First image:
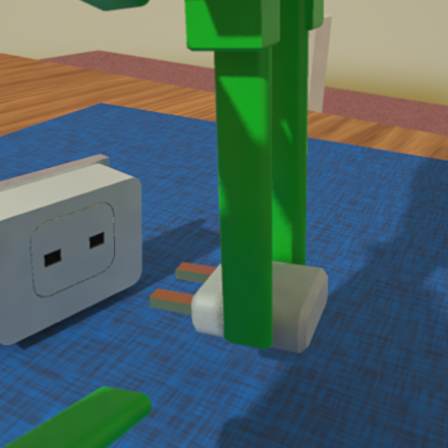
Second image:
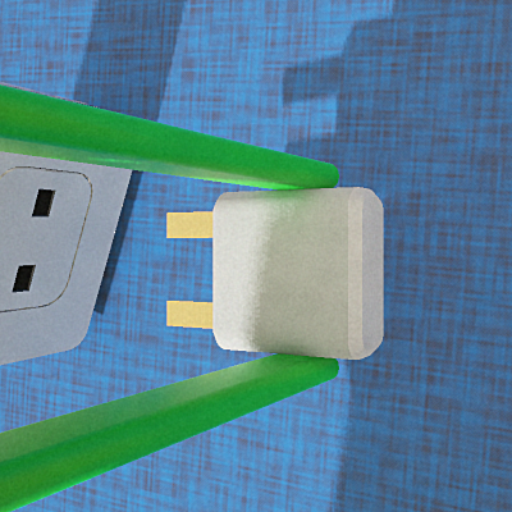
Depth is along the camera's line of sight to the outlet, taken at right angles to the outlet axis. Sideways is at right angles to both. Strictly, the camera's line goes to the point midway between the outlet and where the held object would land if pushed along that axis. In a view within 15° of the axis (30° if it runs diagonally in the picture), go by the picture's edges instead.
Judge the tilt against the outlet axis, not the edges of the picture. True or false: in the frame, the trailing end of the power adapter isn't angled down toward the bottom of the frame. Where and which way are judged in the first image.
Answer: True
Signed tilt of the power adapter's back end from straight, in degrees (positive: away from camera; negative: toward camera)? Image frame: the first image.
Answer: +12°
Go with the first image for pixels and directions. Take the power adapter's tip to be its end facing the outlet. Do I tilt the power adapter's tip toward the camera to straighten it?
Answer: No.
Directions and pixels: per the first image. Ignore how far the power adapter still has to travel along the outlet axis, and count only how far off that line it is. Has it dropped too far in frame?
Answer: No
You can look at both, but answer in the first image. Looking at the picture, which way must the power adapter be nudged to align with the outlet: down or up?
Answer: Down
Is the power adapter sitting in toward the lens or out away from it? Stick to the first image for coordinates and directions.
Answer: out
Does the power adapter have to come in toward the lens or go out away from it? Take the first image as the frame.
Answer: in
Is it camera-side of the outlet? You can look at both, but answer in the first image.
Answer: No.
